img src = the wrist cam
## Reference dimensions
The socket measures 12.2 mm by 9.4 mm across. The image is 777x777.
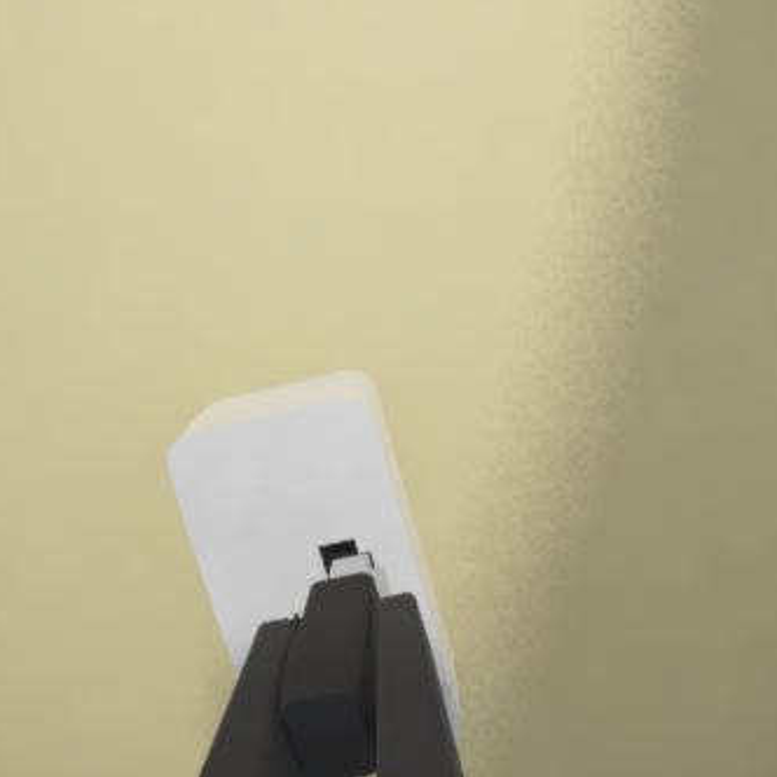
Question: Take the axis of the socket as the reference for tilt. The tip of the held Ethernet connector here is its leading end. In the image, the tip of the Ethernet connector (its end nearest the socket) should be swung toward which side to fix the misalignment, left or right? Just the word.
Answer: left
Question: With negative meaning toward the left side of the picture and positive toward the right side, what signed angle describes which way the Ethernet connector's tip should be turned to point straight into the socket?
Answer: -2°
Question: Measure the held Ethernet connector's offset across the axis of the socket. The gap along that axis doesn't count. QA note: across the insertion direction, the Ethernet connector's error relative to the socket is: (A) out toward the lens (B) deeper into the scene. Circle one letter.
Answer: B
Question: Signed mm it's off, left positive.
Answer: -3 mm
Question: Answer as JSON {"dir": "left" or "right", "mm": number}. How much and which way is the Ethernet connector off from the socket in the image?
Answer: {"dir": "right", "mm": 3}
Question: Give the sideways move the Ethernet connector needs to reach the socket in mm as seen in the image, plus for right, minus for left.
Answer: -3 mm
